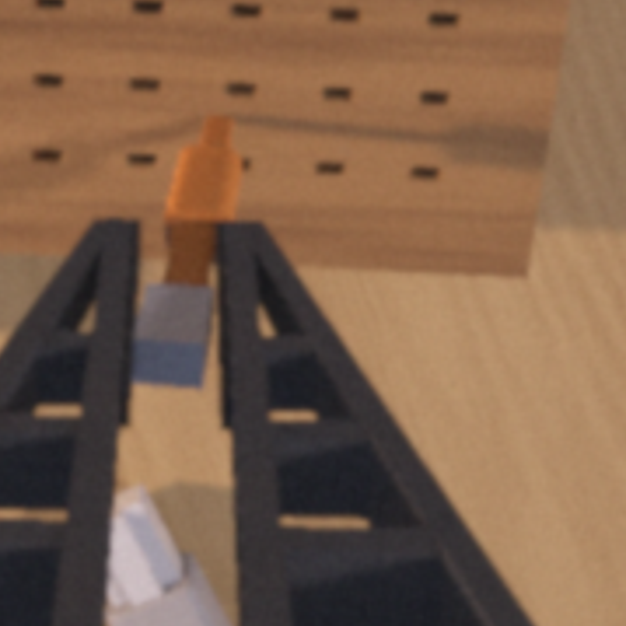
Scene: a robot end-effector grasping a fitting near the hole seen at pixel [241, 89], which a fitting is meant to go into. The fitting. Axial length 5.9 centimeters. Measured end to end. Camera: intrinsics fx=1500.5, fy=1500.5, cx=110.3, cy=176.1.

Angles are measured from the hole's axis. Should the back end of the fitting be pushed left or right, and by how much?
Right, 6°
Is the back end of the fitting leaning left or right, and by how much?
Left, 6°
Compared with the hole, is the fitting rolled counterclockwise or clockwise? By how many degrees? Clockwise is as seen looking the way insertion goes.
Can't tell exactly from this view: probably between 21° clockwise and 10° counterclockwise. A closer look or another angle would help.
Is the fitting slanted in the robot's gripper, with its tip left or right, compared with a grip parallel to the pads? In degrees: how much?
right, 6°
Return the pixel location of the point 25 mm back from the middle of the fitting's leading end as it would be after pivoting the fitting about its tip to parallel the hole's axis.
(224, 196)
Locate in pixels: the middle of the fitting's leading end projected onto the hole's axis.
(241, 92)
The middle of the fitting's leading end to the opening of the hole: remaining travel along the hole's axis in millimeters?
1.2 mm
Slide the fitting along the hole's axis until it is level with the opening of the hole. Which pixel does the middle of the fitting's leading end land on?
(219, 117)
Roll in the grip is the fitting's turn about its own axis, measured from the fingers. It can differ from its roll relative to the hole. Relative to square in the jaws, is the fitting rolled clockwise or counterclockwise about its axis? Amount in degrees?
Hard to tell from this view: probably between 5° clockwise and 26° counterclockwise. I'd look again from closer, or from another side.
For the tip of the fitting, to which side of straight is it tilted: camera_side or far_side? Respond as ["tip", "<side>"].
["tip", "camera_side"]
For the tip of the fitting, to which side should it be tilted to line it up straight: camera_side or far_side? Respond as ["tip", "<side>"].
["tip", "far_side"]
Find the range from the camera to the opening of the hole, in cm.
19.8 cm
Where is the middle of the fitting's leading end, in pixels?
(219, 120)
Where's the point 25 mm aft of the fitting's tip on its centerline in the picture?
(201, 206)
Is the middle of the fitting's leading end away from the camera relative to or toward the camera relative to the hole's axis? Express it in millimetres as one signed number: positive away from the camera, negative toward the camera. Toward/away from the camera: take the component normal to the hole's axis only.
3.6
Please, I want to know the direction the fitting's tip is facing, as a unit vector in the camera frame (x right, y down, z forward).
[0.15, -0.43, 0.89]
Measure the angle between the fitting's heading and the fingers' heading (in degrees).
7°
